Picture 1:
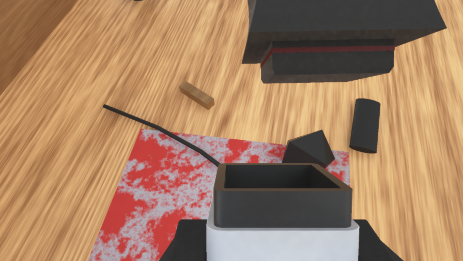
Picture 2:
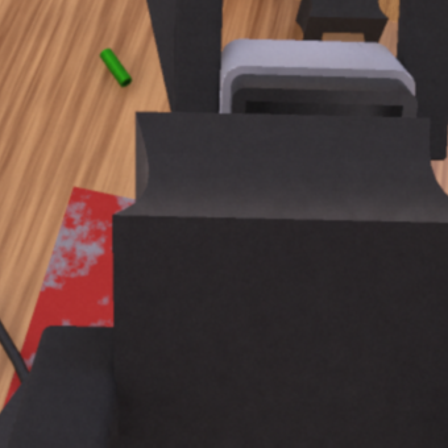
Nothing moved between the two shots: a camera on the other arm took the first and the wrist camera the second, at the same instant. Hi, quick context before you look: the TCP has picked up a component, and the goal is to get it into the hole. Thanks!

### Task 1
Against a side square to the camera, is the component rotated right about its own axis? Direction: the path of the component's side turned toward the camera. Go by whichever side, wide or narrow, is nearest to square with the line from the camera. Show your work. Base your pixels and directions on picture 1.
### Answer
Across its leading end, its midline runs from (268, 80) to (364, 78)
Square to the camera, that would run from (268, 81) to (368, 76)
So it's rolled about 15° right
Answer: Yes
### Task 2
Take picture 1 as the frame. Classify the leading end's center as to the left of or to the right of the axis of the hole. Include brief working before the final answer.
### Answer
Leading end at (316, 79), hole at (274, 174)
Gap along the axis ≈ 22.9 mm
Pushed straight in, it lands at (314, 175)
Its miss has a component of 39.7 px right
Scale that way ≈ 4.21 px/mm
Offset = 39.7 / 4.21 = 9.4 mm
Answer: Right
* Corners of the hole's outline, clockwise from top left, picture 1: (226, 164), (311, 164), (341, 188), (223, 188)
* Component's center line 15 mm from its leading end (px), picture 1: (316, 13)
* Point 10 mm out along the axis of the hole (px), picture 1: (275, 133)
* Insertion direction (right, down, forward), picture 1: [0.00, 1.00, 0.09]
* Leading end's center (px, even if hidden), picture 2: (268, 238)
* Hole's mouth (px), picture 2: (318, 175)
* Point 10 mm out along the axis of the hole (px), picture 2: (327, 203)
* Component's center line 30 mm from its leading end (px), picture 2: (295, 393)
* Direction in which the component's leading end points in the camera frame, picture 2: [0.00, -0.34, 0.94]
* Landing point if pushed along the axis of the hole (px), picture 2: (258, 169)
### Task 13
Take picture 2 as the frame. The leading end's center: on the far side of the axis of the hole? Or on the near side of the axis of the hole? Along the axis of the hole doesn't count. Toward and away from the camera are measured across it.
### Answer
Near side
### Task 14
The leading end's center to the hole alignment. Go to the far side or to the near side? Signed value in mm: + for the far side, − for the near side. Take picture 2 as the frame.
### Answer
+3.3
